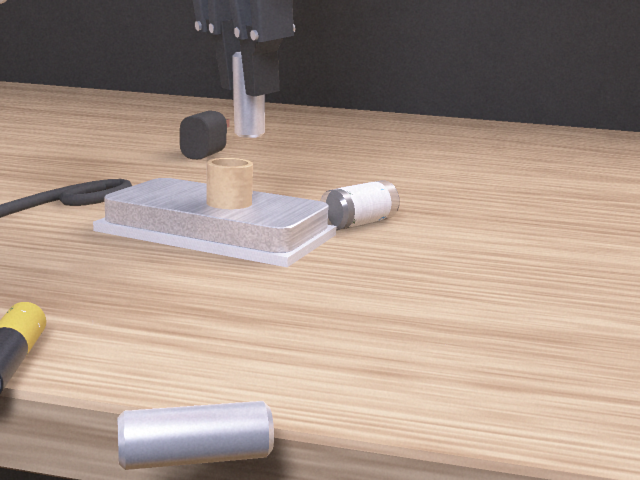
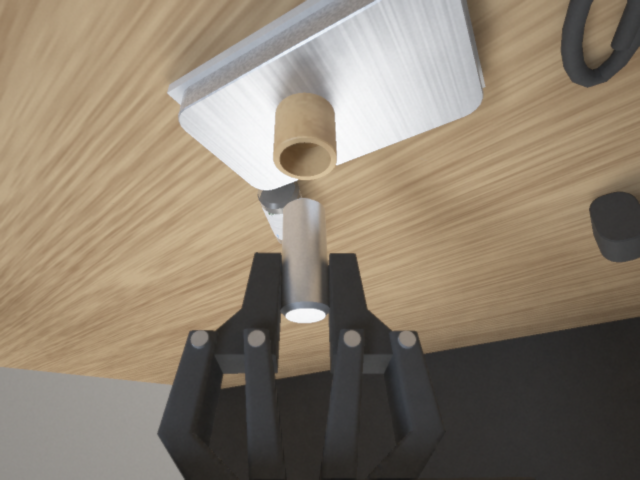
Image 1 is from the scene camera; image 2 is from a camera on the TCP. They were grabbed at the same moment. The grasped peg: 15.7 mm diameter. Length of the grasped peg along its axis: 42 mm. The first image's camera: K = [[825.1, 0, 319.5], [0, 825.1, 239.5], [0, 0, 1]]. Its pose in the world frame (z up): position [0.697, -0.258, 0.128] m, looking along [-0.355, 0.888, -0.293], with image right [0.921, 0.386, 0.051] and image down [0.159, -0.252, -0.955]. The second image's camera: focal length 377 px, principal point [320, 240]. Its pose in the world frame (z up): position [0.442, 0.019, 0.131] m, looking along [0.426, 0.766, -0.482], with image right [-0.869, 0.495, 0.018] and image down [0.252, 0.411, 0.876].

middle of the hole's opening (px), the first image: [230, 162]
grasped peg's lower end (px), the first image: [249, 135]
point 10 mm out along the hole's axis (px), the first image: [230, 143]
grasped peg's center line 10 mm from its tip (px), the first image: [249, 116]
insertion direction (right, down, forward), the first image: [-0.05, 0.95, 0.29]
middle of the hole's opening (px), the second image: [305, 160]
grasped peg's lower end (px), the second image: [304, 208]
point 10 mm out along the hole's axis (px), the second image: [305, 182]
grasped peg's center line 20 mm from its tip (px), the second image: [304, 255]
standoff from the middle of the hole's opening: 13.4 mm
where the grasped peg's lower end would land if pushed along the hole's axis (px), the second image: [304, 179]
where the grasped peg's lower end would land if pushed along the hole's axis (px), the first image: [249, 160]
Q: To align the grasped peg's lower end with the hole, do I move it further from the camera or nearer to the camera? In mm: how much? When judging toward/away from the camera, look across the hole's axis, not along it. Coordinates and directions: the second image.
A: 11.2 mm nearer
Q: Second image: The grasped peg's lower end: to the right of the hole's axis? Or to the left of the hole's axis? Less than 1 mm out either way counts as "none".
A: none
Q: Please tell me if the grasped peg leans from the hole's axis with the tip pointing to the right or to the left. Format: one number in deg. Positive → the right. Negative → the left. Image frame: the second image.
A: -1
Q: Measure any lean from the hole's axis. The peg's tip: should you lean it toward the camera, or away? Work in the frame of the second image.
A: toward
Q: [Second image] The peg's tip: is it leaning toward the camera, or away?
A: away
